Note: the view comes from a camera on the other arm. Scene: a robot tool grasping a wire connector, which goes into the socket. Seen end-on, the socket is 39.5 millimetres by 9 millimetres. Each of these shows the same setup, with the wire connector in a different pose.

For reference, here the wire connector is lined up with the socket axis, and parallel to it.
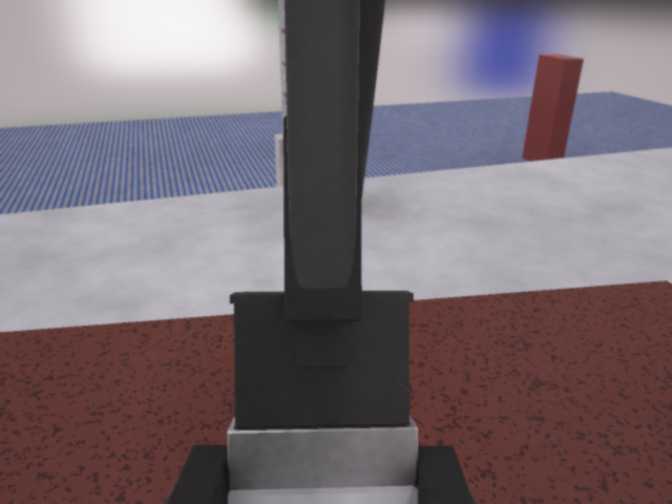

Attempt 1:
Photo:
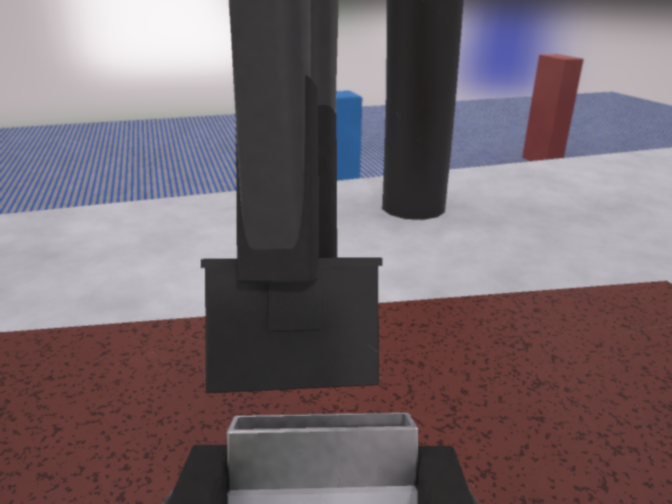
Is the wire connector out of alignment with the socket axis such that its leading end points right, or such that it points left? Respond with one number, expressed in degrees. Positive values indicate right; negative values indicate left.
0.0

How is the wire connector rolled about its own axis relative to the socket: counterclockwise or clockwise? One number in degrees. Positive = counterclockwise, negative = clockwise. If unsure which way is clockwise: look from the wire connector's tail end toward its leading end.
6.7

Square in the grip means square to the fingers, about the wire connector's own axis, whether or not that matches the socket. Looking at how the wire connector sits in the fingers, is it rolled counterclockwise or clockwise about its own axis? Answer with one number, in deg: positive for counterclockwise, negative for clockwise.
19.3

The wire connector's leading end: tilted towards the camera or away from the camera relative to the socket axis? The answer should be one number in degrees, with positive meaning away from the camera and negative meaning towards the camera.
0.0

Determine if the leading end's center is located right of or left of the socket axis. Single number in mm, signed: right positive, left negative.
-6.7
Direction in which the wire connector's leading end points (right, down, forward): [0.01, 1.00, 0.01]

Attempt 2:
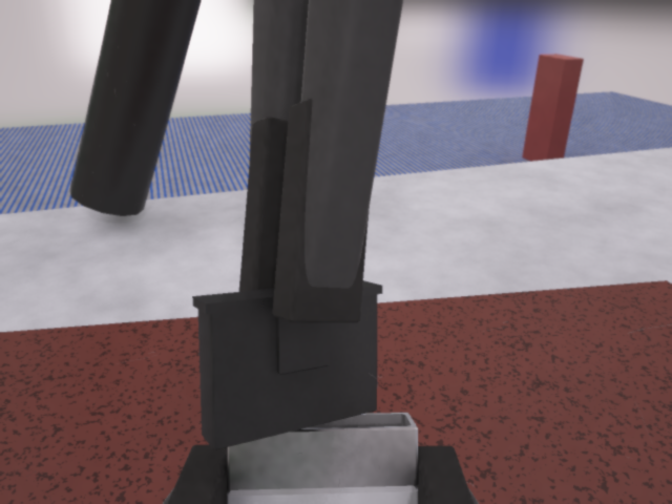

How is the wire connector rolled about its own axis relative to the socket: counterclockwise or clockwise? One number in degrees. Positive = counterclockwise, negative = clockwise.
27.7

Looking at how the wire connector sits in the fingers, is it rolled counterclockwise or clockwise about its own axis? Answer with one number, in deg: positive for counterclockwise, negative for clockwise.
0.1

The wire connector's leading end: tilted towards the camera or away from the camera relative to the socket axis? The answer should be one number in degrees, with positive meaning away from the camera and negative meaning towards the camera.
5.8

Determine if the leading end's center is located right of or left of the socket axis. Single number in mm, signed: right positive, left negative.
-6.4
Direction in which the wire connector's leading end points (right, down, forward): [0.00, 0.99, 0.11]

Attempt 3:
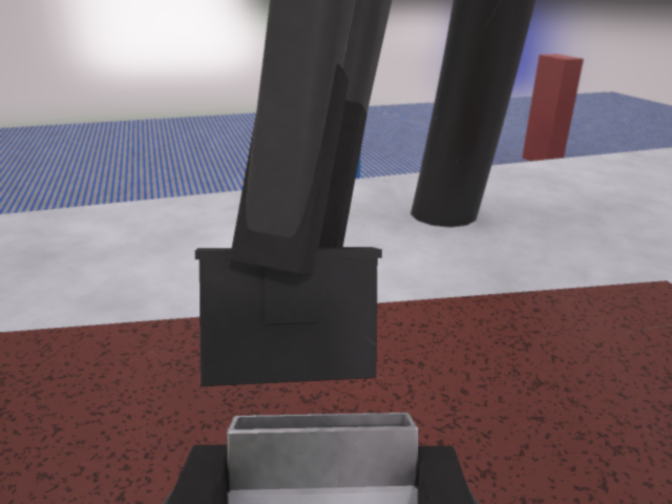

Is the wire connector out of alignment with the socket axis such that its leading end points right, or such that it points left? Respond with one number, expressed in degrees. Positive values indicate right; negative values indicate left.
-0.4

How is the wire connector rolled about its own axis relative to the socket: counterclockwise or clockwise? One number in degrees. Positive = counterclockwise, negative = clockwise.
7.9

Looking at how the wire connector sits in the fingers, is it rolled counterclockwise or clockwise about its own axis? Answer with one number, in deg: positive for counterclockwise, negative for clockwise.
22.8

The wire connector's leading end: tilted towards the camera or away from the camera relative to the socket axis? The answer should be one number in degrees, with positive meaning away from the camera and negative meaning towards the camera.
3.7

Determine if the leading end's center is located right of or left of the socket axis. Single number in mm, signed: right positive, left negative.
-7.5
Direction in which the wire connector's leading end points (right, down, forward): [-0.01, 1.00, 0.07]

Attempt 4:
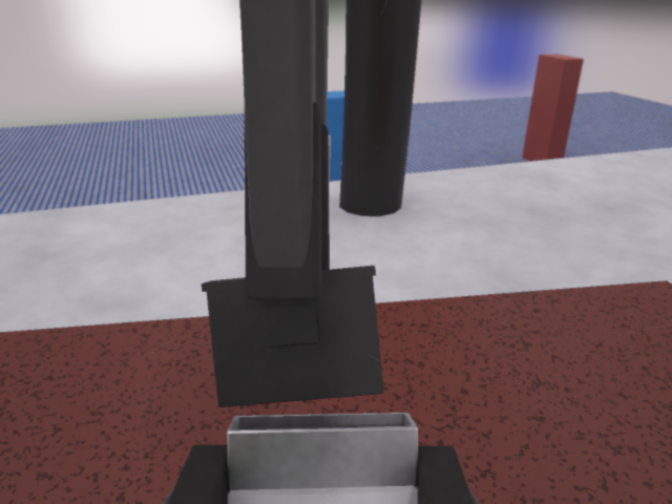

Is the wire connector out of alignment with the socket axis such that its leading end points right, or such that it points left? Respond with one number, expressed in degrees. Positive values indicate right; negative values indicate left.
5.3

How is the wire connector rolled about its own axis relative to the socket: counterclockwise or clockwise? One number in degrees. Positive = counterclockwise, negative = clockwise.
-5.1

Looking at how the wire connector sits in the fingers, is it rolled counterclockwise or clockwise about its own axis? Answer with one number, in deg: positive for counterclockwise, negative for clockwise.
1.6

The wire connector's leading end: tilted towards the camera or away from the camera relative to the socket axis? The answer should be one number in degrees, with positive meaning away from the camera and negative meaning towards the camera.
0.8

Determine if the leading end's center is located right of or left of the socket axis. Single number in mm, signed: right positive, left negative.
-4.7
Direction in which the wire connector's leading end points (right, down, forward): [0.10, 1.00, 0.02]
